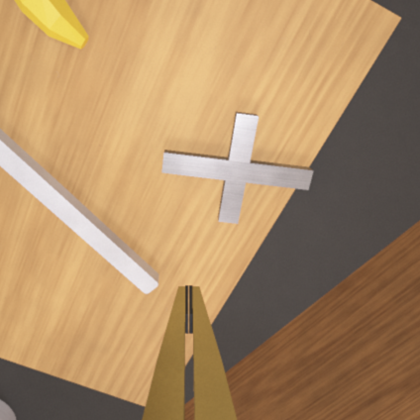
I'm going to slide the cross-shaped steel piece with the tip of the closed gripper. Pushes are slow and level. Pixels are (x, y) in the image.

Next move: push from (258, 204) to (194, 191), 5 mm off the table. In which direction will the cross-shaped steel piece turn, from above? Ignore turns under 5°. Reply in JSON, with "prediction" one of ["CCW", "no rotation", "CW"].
{"prediction": "CW"}

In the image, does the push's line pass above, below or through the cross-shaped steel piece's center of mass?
Below it

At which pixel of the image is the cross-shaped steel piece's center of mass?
(236, 169)
